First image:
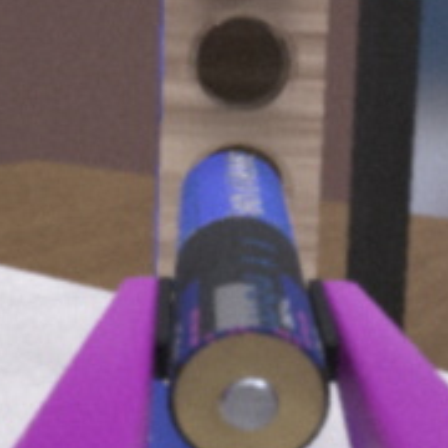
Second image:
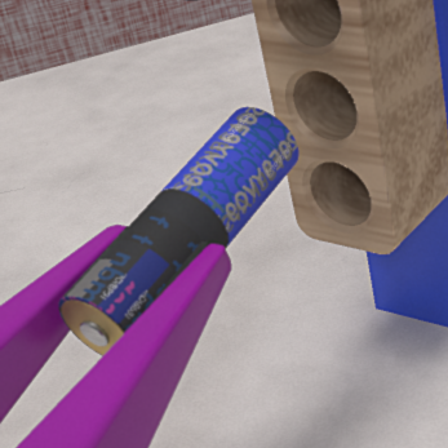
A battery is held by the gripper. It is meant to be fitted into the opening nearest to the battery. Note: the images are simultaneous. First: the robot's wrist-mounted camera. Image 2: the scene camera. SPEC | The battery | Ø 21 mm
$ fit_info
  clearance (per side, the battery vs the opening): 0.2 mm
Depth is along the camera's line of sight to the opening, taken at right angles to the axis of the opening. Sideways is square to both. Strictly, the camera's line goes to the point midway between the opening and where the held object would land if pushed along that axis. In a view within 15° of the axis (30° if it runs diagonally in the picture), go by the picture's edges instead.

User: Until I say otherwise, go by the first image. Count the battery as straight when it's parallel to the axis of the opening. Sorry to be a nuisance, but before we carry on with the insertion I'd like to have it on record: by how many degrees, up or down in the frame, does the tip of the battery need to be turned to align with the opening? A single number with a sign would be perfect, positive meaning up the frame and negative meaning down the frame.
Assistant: -11°

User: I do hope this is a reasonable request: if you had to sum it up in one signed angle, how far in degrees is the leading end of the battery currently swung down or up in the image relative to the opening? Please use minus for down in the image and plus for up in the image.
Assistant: +11°

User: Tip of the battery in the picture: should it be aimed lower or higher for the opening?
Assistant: lower

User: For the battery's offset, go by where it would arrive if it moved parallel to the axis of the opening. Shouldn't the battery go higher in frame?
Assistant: No

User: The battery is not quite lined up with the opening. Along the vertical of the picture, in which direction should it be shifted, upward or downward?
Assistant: Downward

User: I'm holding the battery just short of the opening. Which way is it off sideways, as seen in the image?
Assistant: Left.

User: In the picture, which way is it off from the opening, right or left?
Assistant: left
